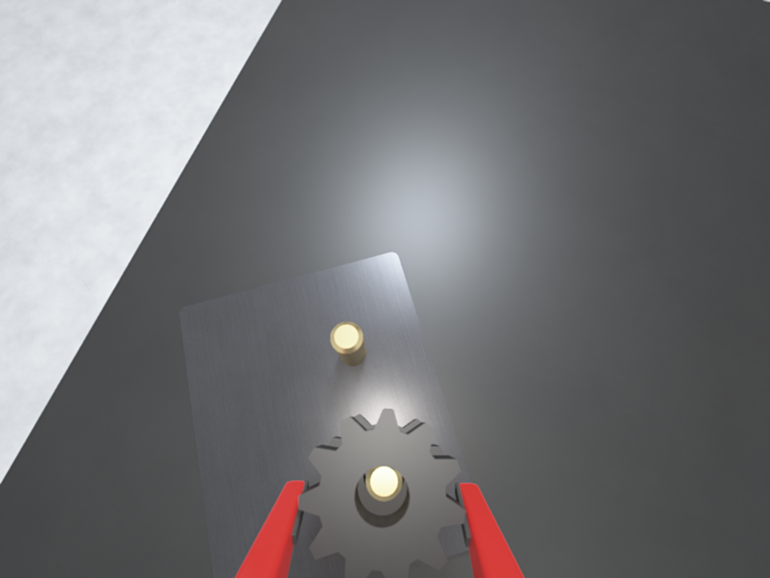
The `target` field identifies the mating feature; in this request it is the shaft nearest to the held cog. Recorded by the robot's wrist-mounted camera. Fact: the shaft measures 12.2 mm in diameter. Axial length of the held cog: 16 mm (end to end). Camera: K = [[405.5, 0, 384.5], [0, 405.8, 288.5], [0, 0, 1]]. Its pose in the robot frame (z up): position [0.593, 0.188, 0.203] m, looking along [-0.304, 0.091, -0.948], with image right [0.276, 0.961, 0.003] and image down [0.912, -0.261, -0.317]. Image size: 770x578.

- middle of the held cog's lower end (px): x=382, y=487
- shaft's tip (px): x=384, y=481
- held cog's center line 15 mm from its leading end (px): x=382, y=496
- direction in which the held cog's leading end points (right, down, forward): [0.00, 0.31, 0.95]
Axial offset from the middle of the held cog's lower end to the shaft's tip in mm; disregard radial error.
Unclear from nearly end-on: probably 0 to 11 mm. A side view would help.
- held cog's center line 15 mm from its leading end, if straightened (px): x=382, y=495
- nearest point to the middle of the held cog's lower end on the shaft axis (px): x=384, y=482
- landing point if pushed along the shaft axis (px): x=382, y=486
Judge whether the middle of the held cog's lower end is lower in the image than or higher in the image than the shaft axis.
lower
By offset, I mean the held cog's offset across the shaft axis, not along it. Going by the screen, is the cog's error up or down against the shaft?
The error is down on the screen.
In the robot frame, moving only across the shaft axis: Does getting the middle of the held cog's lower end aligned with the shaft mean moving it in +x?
no
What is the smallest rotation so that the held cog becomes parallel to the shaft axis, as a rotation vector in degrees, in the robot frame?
[0, 0, 0]
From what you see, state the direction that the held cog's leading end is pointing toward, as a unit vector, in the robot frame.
[-0.01, 0.00, -1.00]
